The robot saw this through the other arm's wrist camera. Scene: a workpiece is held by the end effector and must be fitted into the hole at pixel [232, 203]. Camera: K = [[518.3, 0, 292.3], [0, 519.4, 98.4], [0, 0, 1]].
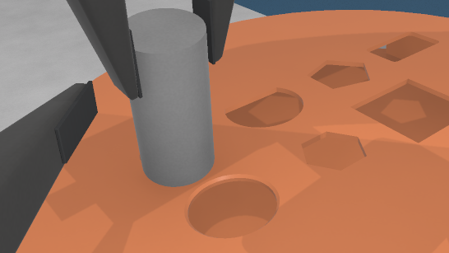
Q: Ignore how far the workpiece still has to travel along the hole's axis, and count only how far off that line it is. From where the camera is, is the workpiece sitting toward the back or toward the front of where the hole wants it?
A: back
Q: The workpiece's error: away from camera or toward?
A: Away from the camera.
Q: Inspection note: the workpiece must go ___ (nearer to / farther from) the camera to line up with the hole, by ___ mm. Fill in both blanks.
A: Nearer to, 25 mm
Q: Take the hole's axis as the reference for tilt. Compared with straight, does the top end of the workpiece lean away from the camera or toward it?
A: toward
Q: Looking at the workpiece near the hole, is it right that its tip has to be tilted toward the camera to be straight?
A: Yes
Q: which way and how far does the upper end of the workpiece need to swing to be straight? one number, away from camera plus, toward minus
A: +10°
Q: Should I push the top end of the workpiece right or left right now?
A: Left
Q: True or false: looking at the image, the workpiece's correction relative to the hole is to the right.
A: True
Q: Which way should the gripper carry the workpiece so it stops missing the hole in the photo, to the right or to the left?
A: It should carry it to the right.
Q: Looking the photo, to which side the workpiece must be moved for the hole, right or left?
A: Right
